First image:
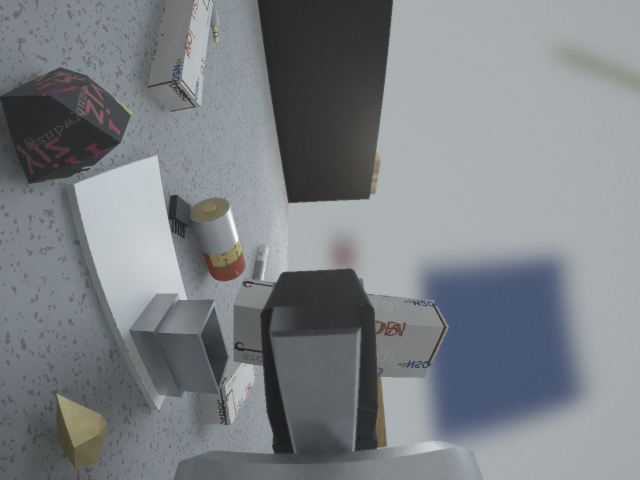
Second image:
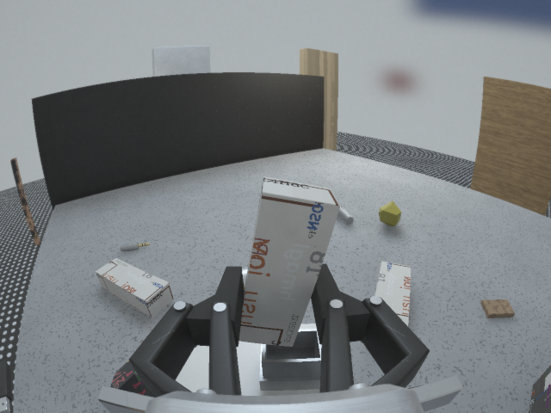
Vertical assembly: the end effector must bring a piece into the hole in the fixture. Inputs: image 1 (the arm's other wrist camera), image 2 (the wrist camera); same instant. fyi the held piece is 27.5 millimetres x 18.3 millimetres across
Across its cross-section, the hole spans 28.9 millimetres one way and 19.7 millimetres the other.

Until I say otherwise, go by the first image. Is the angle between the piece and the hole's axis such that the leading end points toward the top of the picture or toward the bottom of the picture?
Up

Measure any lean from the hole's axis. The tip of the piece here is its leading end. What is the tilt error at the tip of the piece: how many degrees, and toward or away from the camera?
7.2° toward the camera

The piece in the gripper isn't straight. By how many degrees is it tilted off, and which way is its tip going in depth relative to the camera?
7.2°, tip toward the camera

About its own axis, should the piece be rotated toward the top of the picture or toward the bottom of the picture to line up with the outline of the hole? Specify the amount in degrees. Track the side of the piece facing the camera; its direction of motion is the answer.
Up, 1.2 degrees

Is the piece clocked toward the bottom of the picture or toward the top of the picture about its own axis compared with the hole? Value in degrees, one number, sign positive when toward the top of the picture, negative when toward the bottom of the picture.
-1.2

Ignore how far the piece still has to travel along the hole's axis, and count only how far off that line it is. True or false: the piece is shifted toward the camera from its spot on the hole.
True

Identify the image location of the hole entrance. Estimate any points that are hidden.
[215, 347]

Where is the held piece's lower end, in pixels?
[238, 320]

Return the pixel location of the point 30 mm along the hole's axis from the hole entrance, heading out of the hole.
[287, 347]

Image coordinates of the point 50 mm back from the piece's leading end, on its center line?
[366, 335]

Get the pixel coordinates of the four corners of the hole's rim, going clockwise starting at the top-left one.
[214, 305], [228, 357], [218, 387], [200, 335]

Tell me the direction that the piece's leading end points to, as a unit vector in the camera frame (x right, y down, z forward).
[-0.99, -0.14, -0.07]

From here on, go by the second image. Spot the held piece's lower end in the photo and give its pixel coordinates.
[265, 331]

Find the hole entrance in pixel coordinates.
[292, 344]

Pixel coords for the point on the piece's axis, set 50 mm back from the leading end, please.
[284, 252]

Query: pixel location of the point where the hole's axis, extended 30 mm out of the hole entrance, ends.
[293, 307]

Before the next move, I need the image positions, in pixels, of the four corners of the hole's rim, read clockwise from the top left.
[266, 332], [316, 330], [320, 357], [265, 359]

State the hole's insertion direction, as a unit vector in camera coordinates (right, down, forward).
[0.02, 0.92, 0.39]

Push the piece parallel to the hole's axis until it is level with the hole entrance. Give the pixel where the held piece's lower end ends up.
[266, 345]

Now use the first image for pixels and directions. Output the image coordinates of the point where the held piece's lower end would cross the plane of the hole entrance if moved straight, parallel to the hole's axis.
[208, 320]

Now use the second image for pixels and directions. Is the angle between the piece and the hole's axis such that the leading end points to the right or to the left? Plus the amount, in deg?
Left, 11.5 degrees

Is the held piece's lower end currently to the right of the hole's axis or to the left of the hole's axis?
Left
